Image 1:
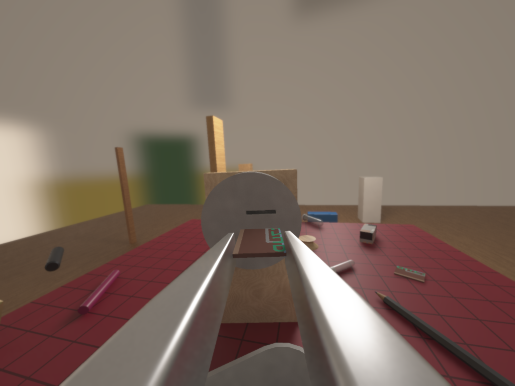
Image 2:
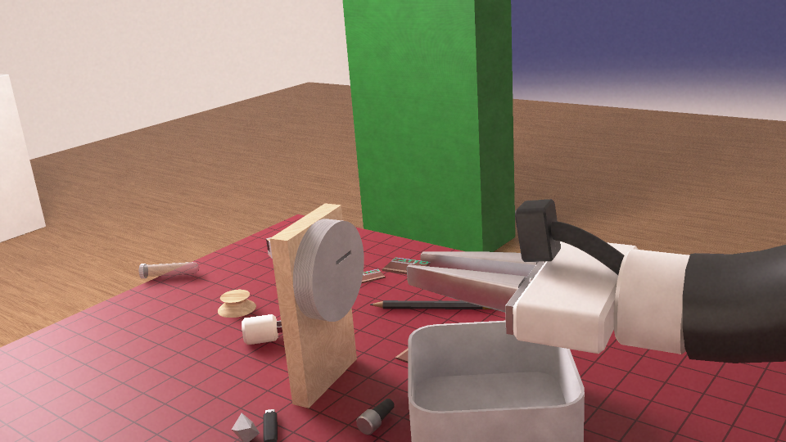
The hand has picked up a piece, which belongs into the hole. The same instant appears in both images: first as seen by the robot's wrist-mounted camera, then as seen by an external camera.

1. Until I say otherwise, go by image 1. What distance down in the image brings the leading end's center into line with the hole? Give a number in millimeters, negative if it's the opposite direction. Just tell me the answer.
-0.2

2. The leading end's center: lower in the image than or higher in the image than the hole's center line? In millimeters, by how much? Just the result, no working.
Lower, 0.2 mm

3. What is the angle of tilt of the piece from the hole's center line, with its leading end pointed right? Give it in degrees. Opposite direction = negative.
0
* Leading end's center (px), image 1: (260, 230)
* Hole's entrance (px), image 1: (261, 212)
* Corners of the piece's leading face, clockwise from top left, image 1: (240, 229), (279, 227), (279, 231), (240, 232)
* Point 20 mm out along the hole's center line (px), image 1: (260, 219)
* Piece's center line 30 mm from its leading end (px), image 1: (259, 253)
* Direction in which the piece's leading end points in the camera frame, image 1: [0.02, -0.15, 0.99]
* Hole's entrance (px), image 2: (343, 257)
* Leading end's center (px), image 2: (388, 264)
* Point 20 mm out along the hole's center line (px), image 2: (364, 260)
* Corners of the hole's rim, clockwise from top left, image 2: (336, 261), (350, 250), (351, 253), (336, 265)
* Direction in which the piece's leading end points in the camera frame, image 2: [-0.89, -0.10, 0.44]
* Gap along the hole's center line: 42.7 mm
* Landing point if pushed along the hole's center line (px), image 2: (343, 257)
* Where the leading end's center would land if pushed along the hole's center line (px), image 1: (260, 212)
